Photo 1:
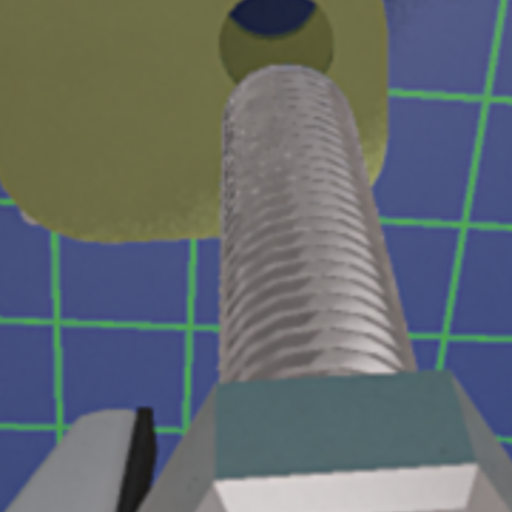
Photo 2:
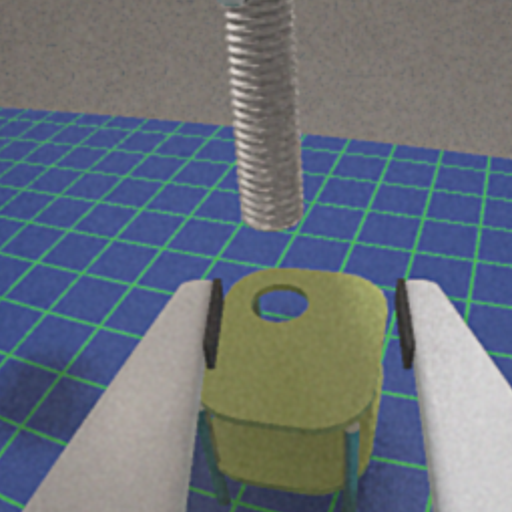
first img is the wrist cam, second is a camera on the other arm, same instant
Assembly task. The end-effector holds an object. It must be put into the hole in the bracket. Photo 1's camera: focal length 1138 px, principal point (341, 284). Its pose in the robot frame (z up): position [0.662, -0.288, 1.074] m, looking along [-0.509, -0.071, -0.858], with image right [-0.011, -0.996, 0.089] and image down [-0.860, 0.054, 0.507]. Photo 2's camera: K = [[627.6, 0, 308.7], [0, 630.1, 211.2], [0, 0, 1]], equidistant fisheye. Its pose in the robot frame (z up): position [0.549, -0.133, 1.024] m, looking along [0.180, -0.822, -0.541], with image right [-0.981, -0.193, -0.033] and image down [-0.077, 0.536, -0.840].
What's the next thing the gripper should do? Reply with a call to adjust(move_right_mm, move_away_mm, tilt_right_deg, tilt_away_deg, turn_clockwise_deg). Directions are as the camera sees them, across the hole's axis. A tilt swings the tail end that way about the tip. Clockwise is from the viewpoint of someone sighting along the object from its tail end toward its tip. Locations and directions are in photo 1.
adjust(-0.1, 0.0, 0, 0, 0)
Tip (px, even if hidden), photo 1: (287, 124)
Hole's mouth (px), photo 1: (276, 45)
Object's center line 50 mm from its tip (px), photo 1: (308, 299)
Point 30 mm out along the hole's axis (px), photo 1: (284, 109)
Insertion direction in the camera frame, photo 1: [-0.09, -0.51, 0.86]
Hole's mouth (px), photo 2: (279, 302)
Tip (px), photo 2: (273, 215)
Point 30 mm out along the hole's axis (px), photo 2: (274, 231)
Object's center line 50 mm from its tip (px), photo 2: (262, 65)
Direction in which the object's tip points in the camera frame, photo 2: [0.03, 0.84, 0.54]
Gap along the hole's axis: 36.2 mm
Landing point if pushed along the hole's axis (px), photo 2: (279, 302)
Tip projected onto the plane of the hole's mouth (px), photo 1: (277, 45)
